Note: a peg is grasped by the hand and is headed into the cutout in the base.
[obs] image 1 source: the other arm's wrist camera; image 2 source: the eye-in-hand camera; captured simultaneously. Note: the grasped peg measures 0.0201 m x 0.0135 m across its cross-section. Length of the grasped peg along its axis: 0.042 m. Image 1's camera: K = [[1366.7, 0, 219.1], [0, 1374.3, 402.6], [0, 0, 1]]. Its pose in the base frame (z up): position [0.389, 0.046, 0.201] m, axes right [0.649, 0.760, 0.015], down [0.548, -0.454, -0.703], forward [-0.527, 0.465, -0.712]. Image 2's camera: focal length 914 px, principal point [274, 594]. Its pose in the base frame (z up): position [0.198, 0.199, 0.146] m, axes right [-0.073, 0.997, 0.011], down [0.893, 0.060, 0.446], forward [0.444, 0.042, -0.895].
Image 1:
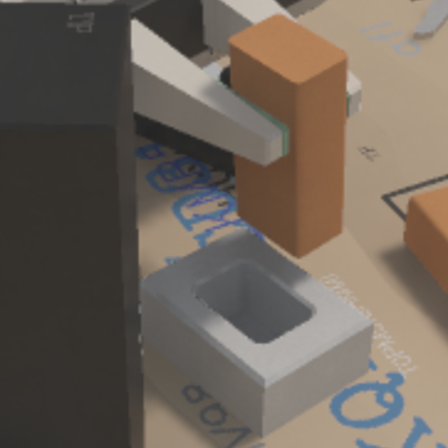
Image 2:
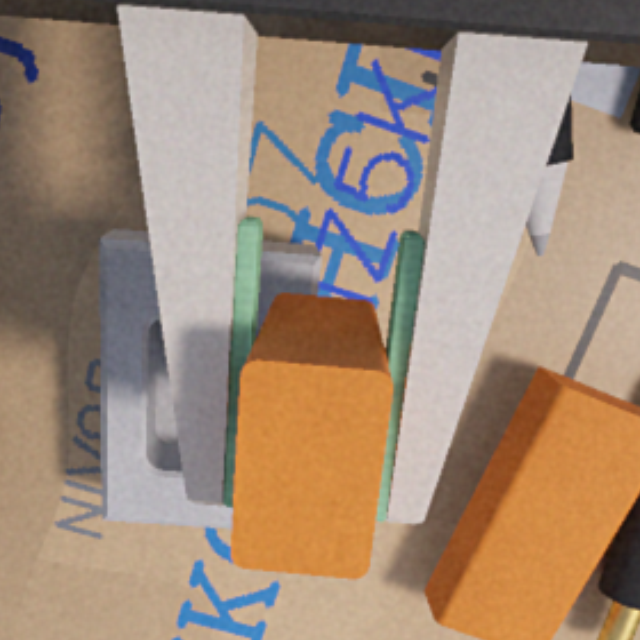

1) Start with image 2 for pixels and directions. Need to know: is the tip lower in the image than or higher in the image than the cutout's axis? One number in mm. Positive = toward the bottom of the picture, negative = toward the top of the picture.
-6
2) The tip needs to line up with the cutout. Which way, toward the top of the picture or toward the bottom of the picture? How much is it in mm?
Down, 6 mm
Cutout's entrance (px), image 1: [253, 299]
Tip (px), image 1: [289, 221]
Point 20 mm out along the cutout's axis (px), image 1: [256, 222]
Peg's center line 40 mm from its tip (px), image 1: [287, 58]
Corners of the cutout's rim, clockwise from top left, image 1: [189, 288], [246, 257], [318, 311], [260, 345]
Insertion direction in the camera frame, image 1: [-0.02, 0.70, 0.71]
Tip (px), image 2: [317, 374]
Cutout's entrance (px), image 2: [200, 401]
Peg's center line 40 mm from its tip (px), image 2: [308, 467]
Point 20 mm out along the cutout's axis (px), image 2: [191, 442]
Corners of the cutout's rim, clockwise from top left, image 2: [147, 317], [260, 326], [250, 478], [145, 470]
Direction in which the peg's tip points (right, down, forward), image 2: [0.06, -0.44, 0.90]
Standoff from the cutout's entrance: 8 mm
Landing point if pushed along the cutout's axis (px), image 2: [314, 361]
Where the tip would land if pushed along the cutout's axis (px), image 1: [287, 252]
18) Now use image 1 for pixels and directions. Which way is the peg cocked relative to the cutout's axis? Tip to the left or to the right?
Right
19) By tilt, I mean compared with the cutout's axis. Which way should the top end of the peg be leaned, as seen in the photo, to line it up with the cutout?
Right
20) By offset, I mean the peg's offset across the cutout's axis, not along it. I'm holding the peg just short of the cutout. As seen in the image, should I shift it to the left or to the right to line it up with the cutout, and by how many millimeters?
To the left, 7 mm
